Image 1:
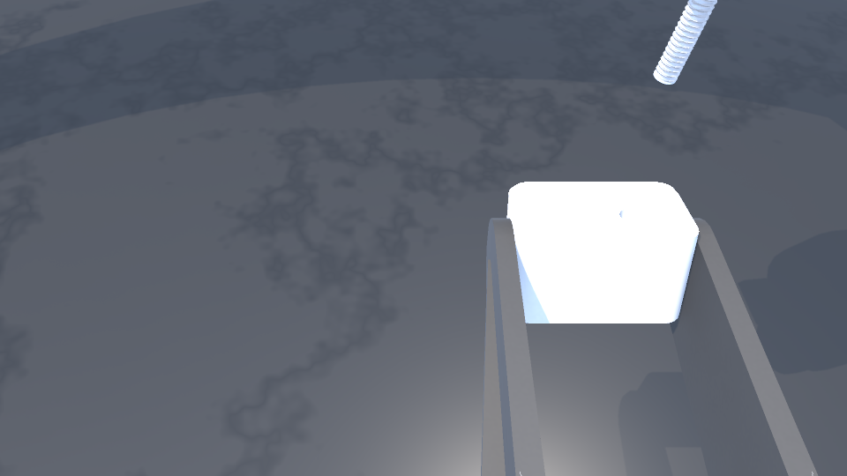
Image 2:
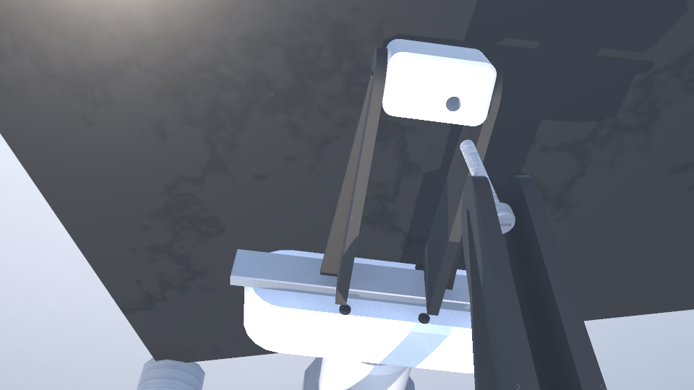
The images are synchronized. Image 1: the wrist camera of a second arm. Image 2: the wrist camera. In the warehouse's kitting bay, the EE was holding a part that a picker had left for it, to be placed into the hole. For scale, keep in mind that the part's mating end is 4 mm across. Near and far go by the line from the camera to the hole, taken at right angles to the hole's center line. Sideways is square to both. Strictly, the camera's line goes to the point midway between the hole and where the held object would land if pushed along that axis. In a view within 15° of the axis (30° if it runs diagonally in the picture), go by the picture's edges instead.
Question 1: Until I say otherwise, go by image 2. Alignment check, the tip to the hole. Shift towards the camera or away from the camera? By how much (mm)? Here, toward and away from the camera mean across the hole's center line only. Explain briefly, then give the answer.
Image 2: tip at [466, 144], hole at [453, 104]
Image 1: tip at [664, 77], hole at [632, 215]
Let g be the gap along the axis, d the offset away from image 2's camera, and s the offset to the right in image 2
s ≈ -1.7 mm
In image 2 it looks 11.8 mm out along the axis: 0.33 g + 0.94 d + 0.01 s = 11.8
In image 1 it looks 23.1 mm out along the axis: 0.87 g - 0.3 d + 0.4 s = 23.1
Solving: g = 28.2 mm, d = 2.7 mm
=> 2.7 mm towards

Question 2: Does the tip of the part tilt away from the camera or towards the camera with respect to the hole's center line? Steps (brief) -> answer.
If it were straight, the part would be seen about 23° from end-on
It's seen about 42° from end-on
Its tail end leans 42 - 23 = 19° away from the camera, so its tip points towards the camera
=> Towards
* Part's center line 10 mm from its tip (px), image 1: [690, 25]
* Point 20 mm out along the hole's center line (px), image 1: [650, 117]
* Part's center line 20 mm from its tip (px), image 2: [487, 192]
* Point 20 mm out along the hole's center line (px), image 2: [463, 124]
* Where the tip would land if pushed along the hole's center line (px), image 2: [451, 113]
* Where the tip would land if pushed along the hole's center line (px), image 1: [637, 224]

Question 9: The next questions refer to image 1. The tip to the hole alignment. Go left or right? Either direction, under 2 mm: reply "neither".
neither

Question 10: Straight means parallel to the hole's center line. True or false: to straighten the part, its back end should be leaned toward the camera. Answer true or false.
false

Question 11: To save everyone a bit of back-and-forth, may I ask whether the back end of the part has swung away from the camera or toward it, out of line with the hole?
Toward
